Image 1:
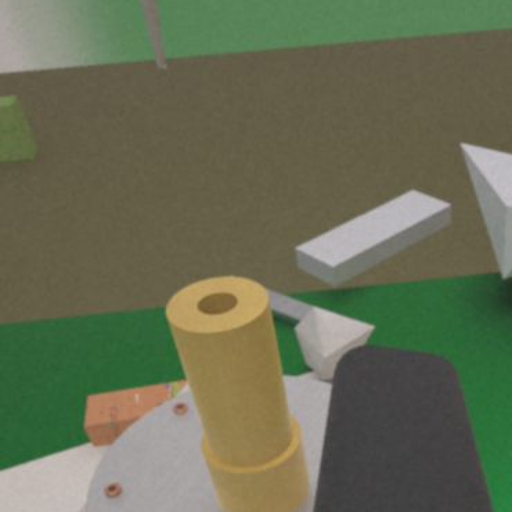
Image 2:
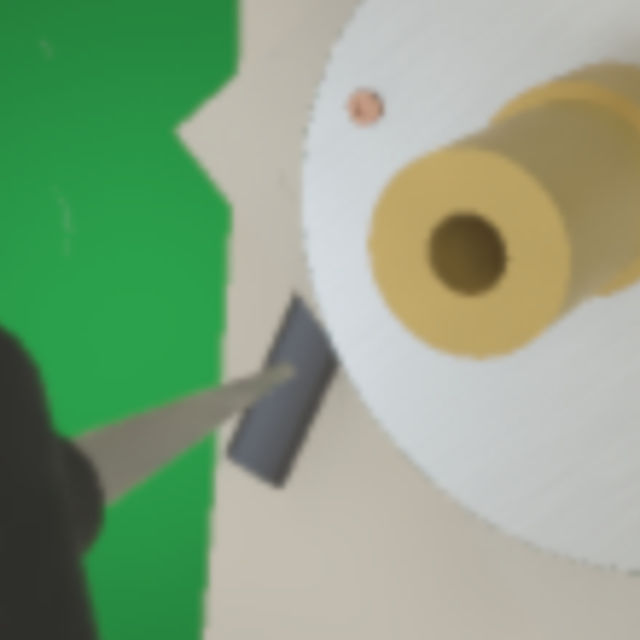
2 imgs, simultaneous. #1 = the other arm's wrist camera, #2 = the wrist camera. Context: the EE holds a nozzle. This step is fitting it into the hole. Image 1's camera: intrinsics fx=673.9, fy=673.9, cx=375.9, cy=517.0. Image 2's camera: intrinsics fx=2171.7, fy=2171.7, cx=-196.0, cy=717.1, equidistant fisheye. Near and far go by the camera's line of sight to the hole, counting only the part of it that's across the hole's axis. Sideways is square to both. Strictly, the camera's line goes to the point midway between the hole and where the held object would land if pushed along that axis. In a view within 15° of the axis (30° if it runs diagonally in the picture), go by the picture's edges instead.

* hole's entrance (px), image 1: (217, 303)
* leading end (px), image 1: (162, 67)
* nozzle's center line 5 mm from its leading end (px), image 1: (154, 32)
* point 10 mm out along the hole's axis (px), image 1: (206, 259)
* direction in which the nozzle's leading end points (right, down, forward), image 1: [0.01, 0.66, 0.75]
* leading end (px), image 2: (287, 369)
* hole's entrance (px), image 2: (467, 254)
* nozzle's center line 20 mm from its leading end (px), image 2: (174, 427)
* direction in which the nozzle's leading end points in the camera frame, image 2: [0.62, -0.36, 0.70]
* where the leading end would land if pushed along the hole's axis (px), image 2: (458, 266)
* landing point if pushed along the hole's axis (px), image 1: (219, 299)

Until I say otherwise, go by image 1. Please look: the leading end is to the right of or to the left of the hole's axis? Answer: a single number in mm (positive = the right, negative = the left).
1

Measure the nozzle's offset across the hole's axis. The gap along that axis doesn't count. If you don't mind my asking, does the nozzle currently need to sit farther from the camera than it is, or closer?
closer

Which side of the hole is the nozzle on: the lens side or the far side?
the far side

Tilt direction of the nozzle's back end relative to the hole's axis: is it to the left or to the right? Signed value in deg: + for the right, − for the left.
2

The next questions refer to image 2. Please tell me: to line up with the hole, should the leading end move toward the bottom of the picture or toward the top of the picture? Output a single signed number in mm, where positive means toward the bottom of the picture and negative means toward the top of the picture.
-1

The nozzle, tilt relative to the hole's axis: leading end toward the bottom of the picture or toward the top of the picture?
down

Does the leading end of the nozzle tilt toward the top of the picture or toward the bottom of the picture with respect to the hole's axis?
down
